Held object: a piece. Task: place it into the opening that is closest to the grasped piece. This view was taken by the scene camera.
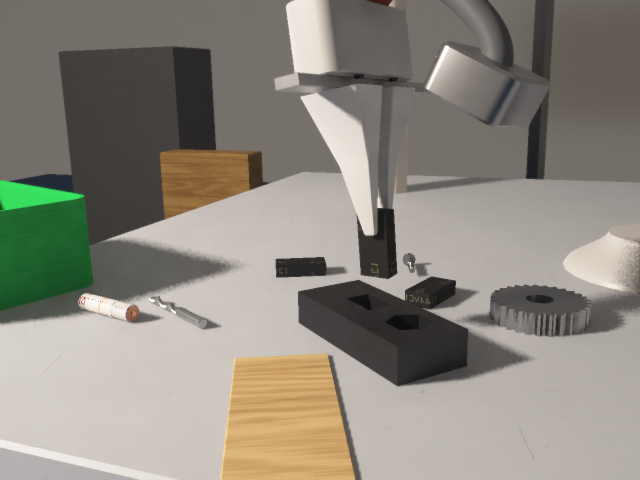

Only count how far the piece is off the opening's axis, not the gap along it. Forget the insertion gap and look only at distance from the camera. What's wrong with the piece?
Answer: Too far from the camera.
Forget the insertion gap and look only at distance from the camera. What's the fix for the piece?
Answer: Move it toward the camera.
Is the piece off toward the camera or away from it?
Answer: away
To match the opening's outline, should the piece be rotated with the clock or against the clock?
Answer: with
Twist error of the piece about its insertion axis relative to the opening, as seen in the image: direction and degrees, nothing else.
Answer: counterclockwise 25°
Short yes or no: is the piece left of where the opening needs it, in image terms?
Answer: No
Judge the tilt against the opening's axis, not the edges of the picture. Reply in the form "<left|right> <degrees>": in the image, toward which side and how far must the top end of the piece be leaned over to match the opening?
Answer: right 3
